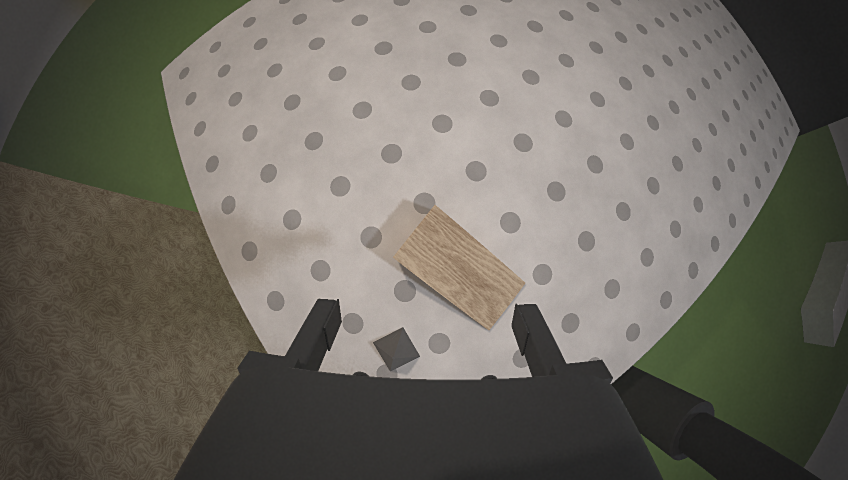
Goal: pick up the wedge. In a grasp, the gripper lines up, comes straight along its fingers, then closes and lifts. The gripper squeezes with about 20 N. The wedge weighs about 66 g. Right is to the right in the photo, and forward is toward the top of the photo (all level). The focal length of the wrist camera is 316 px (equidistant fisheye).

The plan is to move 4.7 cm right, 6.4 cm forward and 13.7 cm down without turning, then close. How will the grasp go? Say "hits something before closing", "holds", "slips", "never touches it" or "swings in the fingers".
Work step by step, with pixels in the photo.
Open fingertips: (434, 216) and (522, 219)
Their height above the table: 1.2 cm
Way in: a finger hits the wedge at (422, 230).
Answer: hits something before closing
